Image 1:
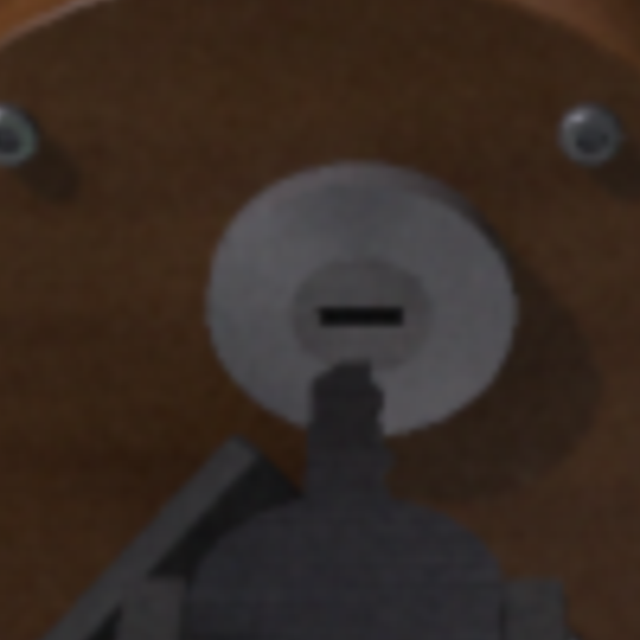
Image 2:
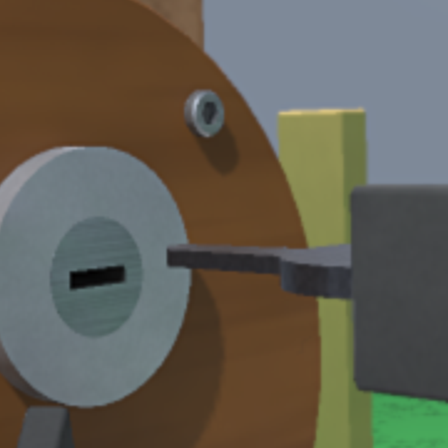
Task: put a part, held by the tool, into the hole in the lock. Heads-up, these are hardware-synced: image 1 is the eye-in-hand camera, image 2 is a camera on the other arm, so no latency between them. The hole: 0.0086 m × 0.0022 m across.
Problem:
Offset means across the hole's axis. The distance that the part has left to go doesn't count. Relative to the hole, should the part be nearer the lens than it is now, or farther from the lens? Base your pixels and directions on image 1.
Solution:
Farther
